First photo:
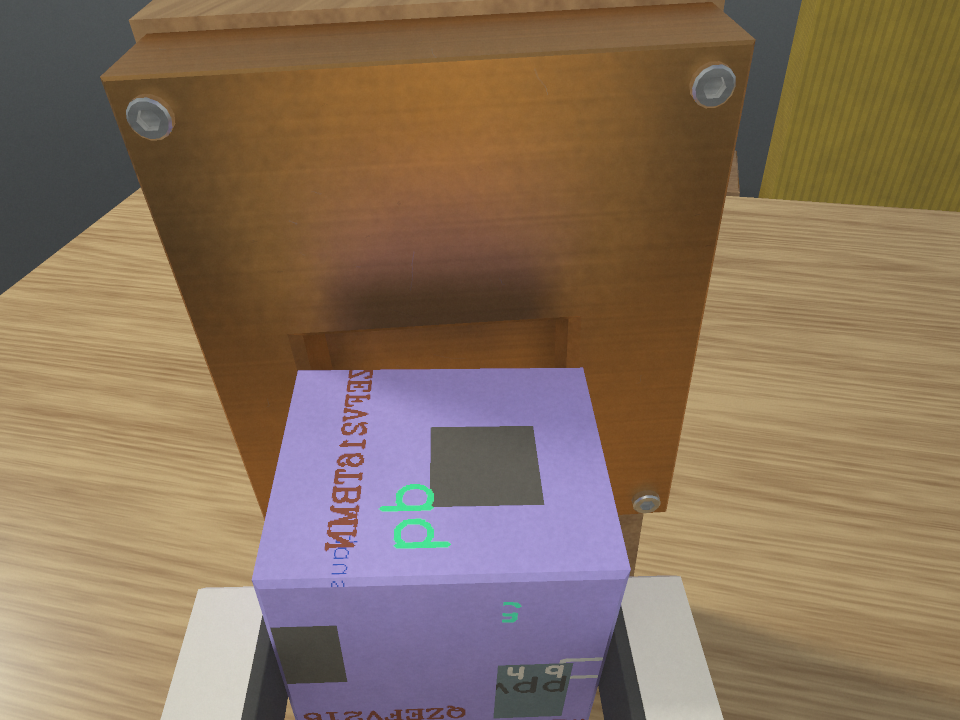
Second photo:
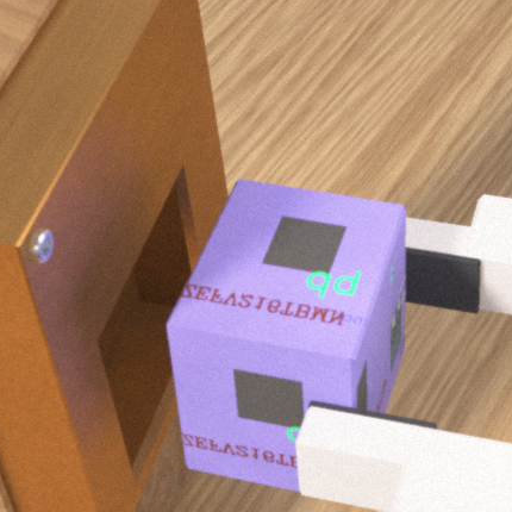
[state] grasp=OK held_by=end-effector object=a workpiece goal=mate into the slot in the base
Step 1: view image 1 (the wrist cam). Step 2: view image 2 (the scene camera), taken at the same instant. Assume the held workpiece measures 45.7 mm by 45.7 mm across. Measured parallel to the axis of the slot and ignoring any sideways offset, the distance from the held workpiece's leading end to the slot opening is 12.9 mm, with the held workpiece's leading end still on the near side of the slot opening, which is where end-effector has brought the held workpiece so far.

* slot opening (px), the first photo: [445, 429]
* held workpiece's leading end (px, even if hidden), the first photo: [442, 461]
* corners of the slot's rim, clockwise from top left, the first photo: [300, 342], [569, 325], [562, 499], [344, 513]
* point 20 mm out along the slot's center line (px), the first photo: [446, 508]
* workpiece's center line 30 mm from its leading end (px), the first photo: [444, 611]
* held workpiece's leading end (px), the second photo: [210, 321]
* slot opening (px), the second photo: [159, 324]
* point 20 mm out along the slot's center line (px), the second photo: [243, 339]
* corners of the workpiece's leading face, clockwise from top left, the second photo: [235, 182], [247, 319], [186, 462], [166, 324]
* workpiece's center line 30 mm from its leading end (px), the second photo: [341, 345]
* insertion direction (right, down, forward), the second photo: [-0.97, -0.13, 0.23]
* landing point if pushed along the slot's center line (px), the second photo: [156, 311]
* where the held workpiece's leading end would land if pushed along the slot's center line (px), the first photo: [442, 411]
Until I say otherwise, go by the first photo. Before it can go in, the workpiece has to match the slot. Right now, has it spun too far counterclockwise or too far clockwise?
clockwise
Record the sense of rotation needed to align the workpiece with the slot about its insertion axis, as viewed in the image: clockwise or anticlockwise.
anticlockwise
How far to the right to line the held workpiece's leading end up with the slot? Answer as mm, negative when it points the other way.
0.6
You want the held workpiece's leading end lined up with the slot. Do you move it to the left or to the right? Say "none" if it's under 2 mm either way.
none
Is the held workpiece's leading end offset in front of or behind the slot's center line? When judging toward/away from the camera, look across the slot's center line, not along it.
in front
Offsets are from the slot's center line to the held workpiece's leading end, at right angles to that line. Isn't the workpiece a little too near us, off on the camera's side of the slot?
Yes
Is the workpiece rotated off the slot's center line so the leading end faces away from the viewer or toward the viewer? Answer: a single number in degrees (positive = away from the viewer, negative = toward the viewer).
-1
